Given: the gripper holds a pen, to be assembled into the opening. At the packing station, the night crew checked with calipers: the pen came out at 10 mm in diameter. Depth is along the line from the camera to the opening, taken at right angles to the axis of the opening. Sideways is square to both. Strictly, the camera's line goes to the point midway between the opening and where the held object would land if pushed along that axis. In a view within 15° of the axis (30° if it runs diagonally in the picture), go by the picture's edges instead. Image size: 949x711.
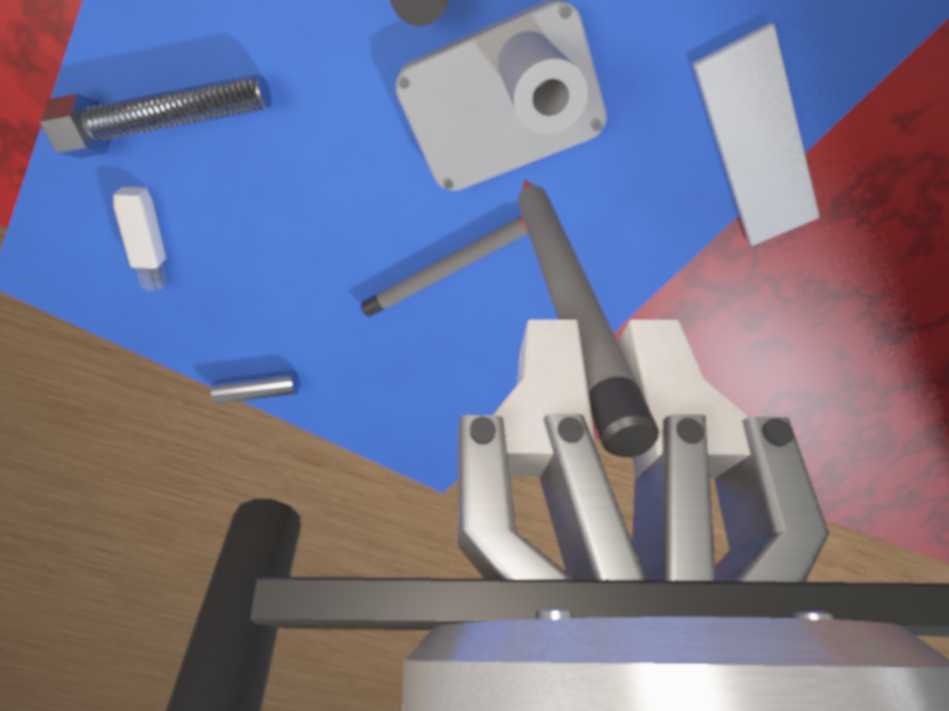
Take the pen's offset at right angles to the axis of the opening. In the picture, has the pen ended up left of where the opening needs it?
Yes
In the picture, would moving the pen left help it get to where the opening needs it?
No
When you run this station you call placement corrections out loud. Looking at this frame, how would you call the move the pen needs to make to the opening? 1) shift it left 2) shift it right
2
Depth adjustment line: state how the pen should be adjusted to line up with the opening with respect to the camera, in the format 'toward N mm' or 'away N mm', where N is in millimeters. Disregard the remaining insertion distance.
toward 20.2 mm
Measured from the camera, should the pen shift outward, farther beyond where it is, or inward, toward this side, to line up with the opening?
Inward
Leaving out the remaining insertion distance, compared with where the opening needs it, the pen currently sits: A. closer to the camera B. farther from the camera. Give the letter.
B
